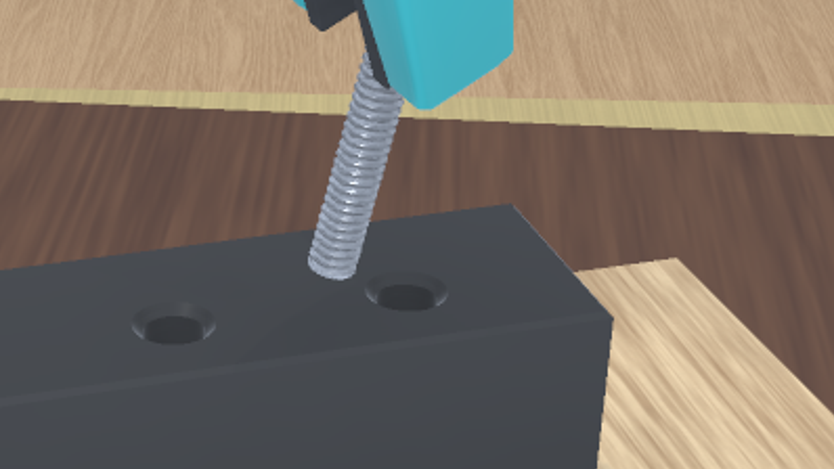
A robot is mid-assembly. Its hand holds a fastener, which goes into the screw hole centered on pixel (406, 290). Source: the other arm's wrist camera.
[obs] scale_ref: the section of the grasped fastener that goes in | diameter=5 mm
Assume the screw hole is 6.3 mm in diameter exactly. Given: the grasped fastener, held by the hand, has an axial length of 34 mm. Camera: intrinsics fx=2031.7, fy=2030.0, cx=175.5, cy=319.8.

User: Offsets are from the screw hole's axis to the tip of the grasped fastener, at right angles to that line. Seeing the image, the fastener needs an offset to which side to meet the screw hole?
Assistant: The right
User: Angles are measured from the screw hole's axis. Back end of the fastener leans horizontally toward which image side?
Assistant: Right
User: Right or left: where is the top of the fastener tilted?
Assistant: right
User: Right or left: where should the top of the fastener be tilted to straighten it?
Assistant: left
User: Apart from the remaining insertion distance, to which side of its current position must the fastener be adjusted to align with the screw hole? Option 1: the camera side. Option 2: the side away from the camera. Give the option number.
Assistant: 2
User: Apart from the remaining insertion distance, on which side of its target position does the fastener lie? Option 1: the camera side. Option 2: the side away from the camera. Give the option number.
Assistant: 1
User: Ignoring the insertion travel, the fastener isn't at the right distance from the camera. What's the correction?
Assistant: Move it farther from the camera.
